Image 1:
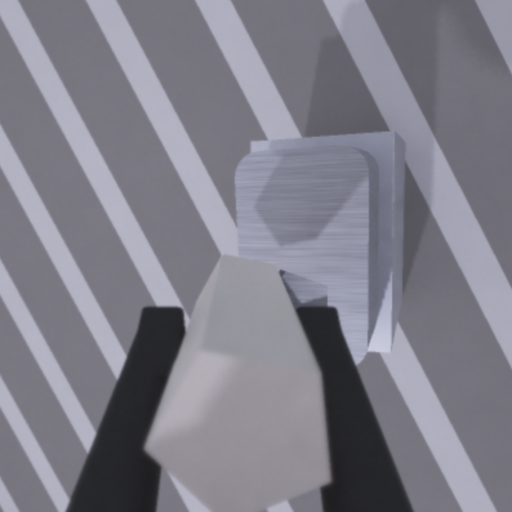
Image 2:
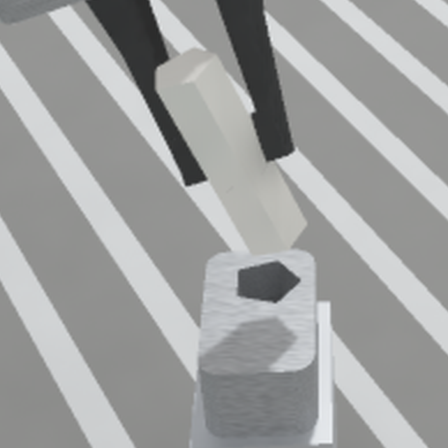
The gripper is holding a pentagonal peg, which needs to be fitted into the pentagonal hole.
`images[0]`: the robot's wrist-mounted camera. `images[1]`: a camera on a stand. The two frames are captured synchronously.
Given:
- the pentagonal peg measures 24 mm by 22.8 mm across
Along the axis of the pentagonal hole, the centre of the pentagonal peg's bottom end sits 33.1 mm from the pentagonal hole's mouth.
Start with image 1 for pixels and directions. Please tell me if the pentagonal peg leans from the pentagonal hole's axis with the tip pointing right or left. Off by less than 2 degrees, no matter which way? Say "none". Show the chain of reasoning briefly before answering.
Tip at (241, 294)
50 mm back along its center line: (242, 355)
If it were straight, that would be at (152, 355)
The difference has a component of 84.7 px right
At about 4.95 px/mm, that's 84.7 / 4.95 = 17.1 mm
Its back end leans asin(17.1 / 50) = 20° that way, so its tip points left
Answer: Left

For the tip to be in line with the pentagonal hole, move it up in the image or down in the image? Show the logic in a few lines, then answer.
Tip at (241, 294), pentagonal hole at (294, 308)
Gap along the axis ≈ 33.1 mm
Pushed straight in, it lands at (274, 271)
Its miss has a component of 35.1 px up in the image
Scale that way ≈ 2.86 px/mm
Offset = 35.1 / 2.86 = 12.3 mm
Answer: Down

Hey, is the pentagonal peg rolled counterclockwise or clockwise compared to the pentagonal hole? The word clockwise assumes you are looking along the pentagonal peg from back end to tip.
Counterclockwise

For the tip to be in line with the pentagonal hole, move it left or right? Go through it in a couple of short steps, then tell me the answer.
Tip at (241, 294), pentagonal hole at (294, 308)
Gap along the axis ≈ 33.1 mm
Pushed straight in, it lands at (274, 271)
Its miss has a component of 20.0 px left
Scale that way ≈ 2.86 px/mm
Offset = 20.0 / 2.86 = 7.0 mm
Answer: Right
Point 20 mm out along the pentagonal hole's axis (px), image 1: (278, 325)
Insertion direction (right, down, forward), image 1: [0.34, -0.22, 0.91]
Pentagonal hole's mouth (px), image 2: (266, 281)
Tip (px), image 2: (276, 235)
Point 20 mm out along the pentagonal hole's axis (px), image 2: (263, 242)
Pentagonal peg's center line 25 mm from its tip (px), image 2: (249, 186)
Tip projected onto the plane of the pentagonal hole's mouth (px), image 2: (281, 301)
